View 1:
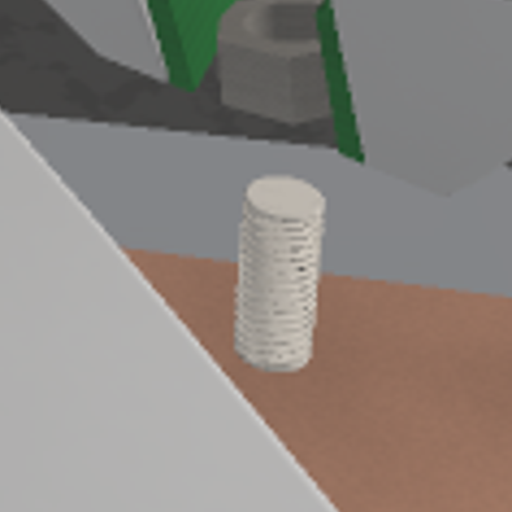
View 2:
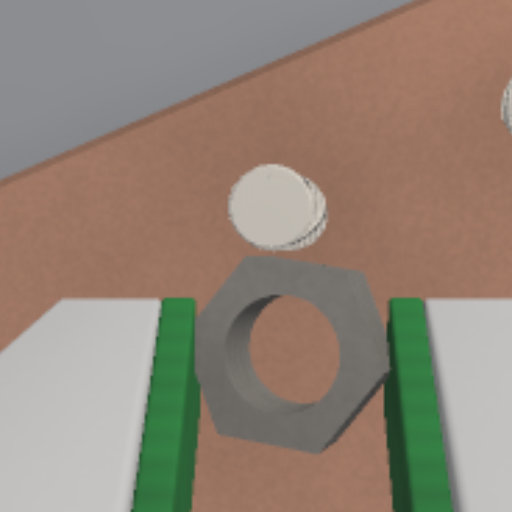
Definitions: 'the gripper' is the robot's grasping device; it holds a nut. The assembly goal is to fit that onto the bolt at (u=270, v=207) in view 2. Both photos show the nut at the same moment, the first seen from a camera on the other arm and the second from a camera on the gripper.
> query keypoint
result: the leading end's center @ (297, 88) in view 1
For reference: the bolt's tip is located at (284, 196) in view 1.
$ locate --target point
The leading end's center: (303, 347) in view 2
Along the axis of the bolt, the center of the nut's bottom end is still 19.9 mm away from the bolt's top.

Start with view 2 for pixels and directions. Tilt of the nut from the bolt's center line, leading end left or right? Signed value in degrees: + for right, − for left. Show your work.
Leading end at (303, 347)
10 mm back along its center line: (269, 358)
If it were straight, that would be at (289, 358)
The difference has a component of 20.0 px left
At about 14.67 px/mm, that's 20.0 / 14.67 = 1.4 mm
Its tail end leans asin(1.4 / 10) = 8° that way, so its leading end points right
Answer: 8
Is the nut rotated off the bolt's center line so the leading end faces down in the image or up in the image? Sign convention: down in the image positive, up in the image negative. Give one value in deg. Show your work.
Leading end at (303, 347)
10 mm back along its center line: (269, 358)
If it were straight, that would be at (289, 358)
The difference has a component of 0.2 px down in the image
At about 14.78 px/mm, that's 0.2 / 14.78 = 0.0 mm
Its tail end leans asin(0.0 / 10) = 0° that way
Answer: 0
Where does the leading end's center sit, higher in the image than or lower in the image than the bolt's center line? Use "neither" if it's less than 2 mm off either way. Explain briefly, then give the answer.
Leading end at (303, 347), bolt at (270, 207)
Gap along the axis ≈ 19.9 mm
Pushed straight on, it lands at (322, 331)
Its miss has a component of 124.2 px down in the image
Scale that way ≈ 11.04 px/mm
Offset = 124.2 / 11.04 = 11.3 mm
Answer: lower
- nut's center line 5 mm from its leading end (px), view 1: (293, 39)
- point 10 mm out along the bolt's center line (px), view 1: (291, 111)
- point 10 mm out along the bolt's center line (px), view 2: (256, 203)
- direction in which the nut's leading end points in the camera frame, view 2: [0.23, 0.02, 0.97]
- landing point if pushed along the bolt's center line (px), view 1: (282, 267)
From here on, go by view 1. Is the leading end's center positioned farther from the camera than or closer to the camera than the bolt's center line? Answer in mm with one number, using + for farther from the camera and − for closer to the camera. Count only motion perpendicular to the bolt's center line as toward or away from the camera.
-12.2
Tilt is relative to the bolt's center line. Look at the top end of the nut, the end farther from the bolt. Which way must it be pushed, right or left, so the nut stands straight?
Right
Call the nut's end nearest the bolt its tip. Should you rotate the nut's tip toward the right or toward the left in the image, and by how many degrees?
Toward the left, 7°
